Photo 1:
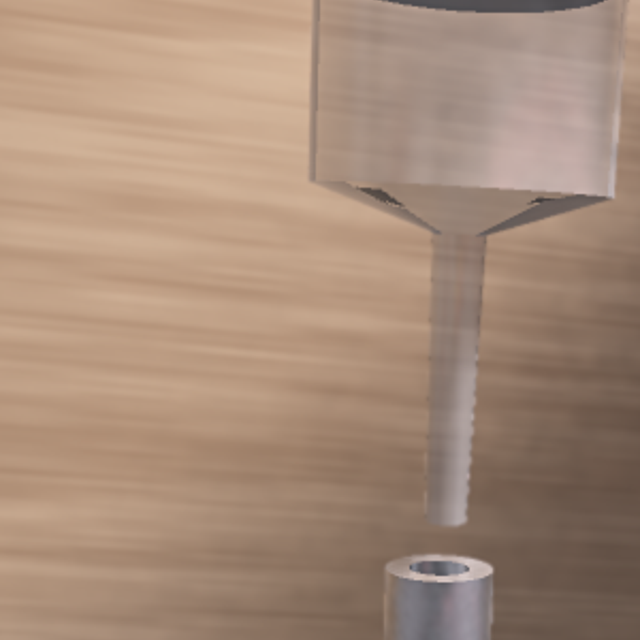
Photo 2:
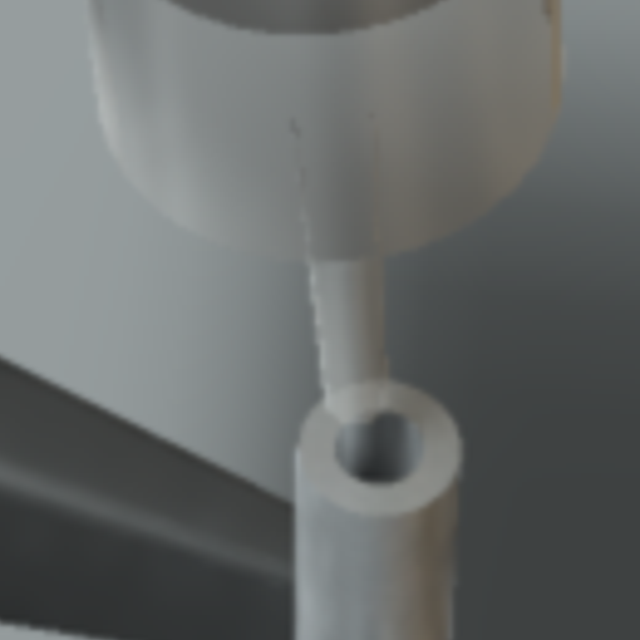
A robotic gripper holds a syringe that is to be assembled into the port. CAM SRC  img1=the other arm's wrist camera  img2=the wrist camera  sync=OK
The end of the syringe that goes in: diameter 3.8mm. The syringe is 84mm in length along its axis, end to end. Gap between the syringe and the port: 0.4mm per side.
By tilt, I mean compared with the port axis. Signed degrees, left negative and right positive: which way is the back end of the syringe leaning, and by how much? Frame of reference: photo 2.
-3.4°

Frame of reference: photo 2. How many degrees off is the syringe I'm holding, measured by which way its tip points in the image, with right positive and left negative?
3.4°

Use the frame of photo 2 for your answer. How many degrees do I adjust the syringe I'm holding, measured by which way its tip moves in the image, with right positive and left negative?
-3.4°

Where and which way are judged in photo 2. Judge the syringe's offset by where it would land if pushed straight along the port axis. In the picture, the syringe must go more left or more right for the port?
More right
